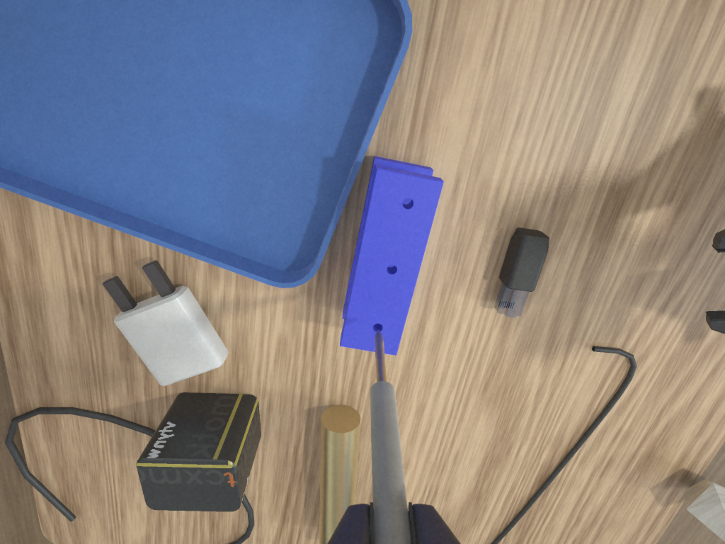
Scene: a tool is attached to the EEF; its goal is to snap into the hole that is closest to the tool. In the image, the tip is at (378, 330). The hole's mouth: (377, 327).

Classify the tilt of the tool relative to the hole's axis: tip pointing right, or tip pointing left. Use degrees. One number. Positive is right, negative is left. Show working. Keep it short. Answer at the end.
Tip at (378, 330)
50 mm back along its center line: (384, 420)
If it were straight, that would be at (384, 420)
The difference has a component of 0.0 px left
At about 3.45 px/mm, that's 0.0 / 3.45 = 0.0 mm
Its tail end leans asin(0.0 / 50) = 0° that way
Answer: 0
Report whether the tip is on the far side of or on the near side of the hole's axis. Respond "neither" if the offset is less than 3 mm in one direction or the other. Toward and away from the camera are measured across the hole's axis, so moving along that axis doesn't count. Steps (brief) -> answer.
Tip at (378, 330), hole at (377, 327)
Gap along the axis ≈ 11.2 mm
Pushed straight in, it lands at (377, 316)
Its miss has a component of 11.4 px to the near side
Scale that way ≈ 2.03 px/mm
Offset = 11.4 / 2.03 = 5.6 mm
Answer: Near side
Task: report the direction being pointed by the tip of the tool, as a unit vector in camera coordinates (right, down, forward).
[0.00, -0.40, 0.92]
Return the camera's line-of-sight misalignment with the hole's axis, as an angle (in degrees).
31
